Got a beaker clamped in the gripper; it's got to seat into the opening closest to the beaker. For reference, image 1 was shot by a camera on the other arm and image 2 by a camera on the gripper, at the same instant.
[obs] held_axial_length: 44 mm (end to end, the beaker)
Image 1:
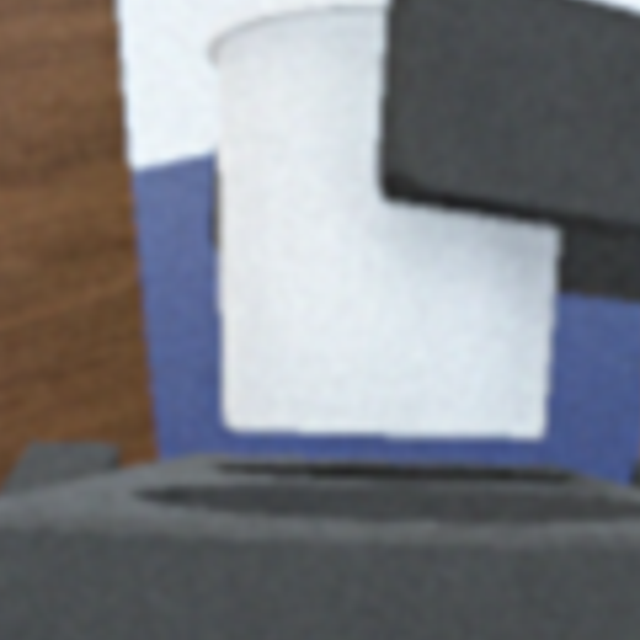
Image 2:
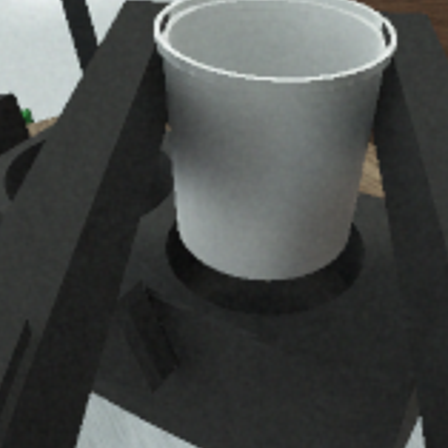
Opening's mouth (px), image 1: (394, 472)
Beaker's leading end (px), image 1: (383, 431)
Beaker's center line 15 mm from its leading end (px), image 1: (387, 297)
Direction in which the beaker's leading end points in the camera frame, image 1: [-0.03, 1.00, -0.04]
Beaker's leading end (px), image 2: (263, 222)
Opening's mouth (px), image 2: (265, 245)
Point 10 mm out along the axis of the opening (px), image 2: (267, 207)
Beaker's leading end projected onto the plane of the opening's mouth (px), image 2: (263, 239)
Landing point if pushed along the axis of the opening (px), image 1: (382, 472)
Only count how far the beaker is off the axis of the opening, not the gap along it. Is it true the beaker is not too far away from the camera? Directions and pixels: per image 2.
No
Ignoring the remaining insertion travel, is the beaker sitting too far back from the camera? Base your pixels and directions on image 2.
Yes.
